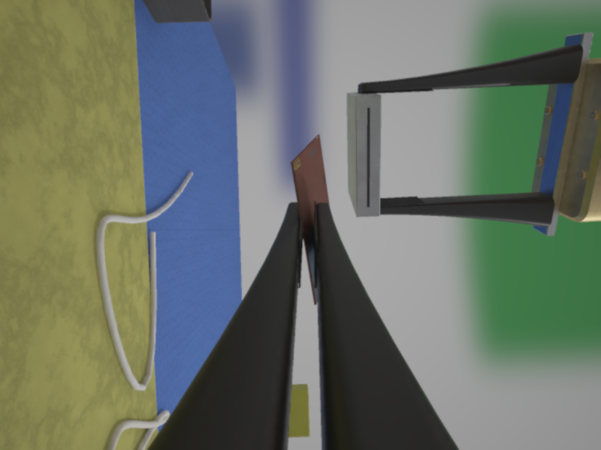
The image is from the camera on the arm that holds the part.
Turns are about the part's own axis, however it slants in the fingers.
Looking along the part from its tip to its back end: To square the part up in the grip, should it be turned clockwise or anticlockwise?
Anticlockwise
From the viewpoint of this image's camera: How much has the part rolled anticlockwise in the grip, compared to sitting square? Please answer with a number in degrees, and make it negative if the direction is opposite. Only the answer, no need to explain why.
10
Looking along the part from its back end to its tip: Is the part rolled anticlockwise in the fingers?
Yes
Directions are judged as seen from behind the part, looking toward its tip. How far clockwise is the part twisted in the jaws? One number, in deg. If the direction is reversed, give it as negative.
-10
